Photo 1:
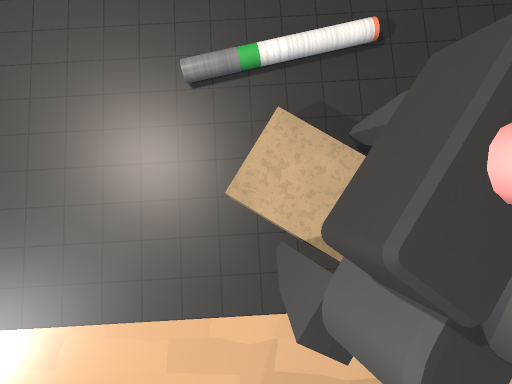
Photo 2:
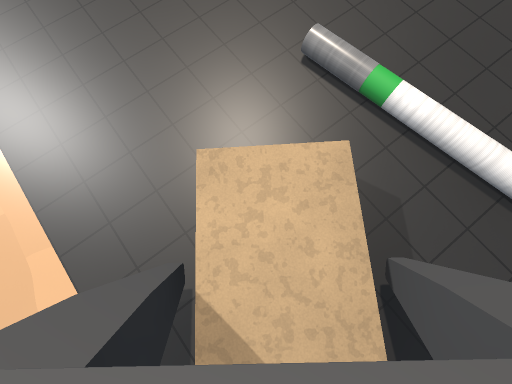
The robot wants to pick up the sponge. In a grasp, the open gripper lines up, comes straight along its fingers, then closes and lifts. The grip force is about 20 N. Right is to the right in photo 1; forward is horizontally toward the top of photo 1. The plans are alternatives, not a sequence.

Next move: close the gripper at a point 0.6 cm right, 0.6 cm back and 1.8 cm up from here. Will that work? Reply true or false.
false

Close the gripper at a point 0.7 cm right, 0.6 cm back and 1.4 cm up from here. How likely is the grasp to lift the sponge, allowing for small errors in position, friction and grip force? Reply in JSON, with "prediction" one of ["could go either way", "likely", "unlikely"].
{"prediction": "could go either way"}

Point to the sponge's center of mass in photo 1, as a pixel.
[316, 191]
